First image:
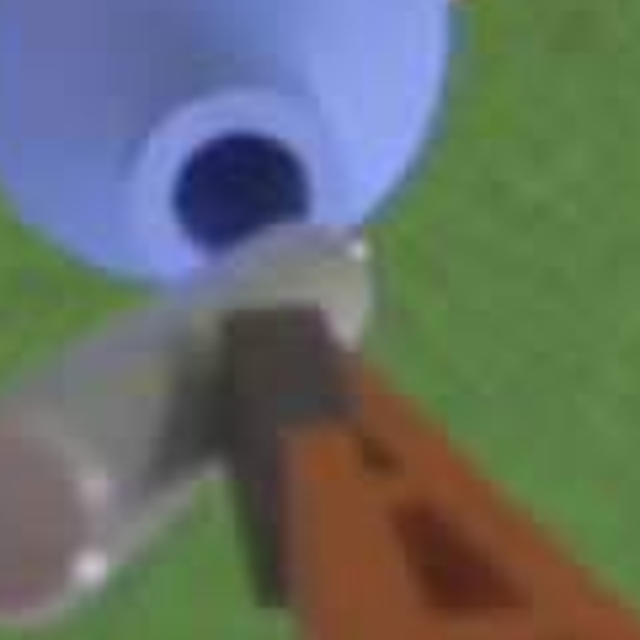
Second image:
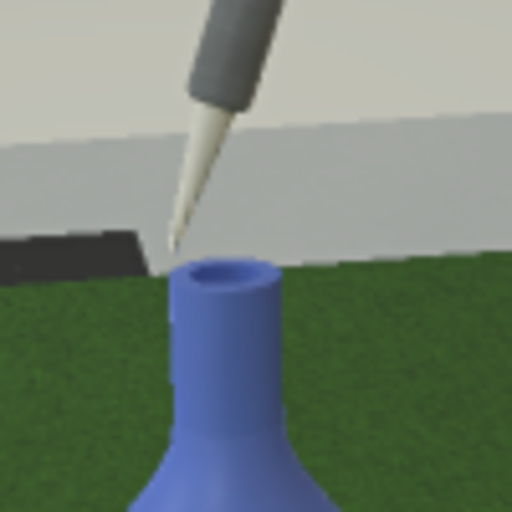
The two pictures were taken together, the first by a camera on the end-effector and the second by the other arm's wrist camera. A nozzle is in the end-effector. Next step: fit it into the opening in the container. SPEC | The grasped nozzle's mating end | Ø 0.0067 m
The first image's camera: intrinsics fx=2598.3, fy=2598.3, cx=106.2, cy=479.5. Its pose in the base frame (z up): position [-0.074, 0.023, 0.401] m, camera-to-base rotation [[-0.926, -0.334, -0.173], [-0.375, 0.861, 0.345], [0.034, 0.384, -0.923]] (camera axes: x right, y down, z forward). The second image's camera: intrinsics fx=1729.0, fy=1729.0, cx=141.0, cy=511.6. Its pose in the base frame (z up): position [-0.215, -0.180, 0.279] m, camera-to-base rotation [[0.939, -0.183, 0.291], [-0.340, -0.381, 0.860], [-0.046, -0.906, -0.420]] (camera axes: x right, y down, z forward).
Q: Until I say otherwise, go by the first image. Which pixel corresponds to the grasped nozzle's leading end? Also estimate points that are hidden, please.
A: (356, 250)

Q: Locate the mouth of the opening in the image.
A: (241, 199)

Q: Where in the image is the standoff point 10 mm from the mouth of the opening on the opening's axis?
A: (251, 235)

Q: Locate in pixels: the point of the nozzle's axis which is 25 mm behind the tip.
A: (298, 294)

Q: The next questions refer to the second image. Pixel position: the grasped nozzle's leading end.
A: (171, 250)

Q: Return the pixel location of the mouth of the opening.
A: (224, 274)

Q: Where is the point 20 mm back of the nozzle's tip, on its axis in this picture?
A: (208, 129)

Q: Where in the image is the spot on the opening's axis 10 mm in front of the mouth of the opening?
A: (223, 214)

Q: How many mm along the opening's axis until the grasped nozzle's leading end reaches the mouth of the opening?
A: 5.4 mm

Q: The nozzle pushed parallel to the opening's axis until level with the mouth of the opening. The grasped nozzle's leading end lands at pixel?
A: (172, 283)

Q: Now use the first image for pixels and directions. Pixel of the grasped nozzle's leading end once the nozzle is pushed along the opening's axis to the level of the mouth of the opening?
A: (348, 230)

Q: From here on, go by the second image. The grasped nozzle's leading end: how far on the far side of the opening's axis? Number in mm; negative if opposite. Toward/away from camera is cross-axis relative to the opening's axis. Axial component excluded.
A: -4.1

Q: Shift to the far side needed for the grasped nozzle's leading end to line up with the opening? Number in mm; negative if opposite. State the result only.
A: 4.1

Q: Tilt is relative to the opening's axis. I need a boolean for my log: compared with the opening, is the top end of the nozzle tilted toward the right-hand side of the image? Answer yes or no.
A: yes

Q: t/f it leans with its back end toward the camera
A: false

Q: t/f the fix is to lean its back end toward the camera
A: true

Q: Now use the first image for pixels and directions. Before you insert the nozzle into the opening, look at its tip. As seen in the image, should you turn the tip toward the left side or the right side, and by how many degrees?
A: The left side, 12 degrees

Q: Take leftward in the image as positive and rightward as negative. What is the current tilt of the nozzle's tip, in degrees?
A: -12°

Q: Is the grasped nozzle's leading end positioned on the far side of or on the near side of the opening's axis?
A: far side
